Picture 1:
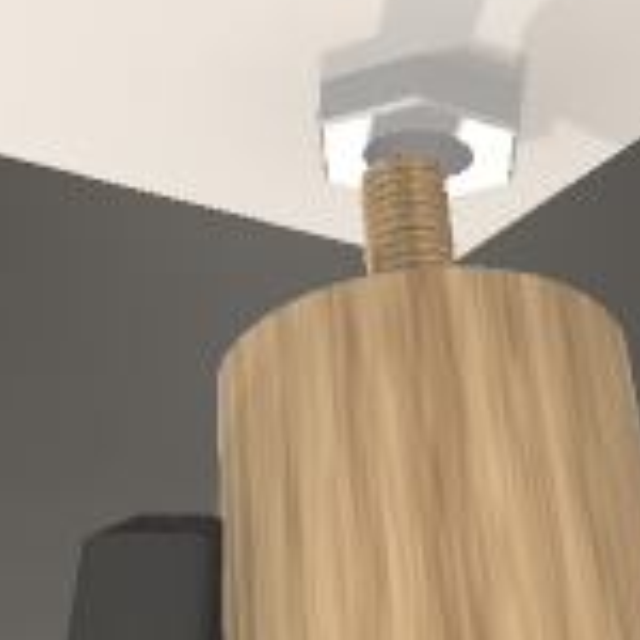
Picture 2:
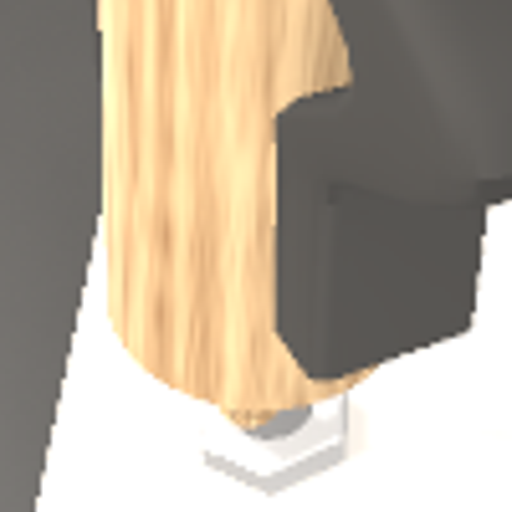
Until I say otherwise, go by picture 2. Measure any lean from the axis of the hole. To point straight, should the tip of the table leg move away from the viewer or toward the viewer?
toward

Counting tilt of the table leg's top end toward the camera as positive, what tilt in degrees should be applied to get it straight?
-3°

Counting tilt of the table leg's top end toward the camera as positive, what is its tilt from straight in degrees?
3°

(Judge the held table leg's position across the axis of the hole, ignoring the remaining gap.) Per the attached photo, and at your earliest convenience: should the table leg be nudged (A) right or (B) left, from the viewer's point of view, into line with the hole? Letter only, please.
A

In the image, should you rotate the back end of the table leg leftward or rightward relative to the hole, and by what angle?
Leftward, 11°

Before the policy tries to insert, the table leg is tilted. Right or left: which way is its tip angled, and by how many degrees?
Left, 11 degrees
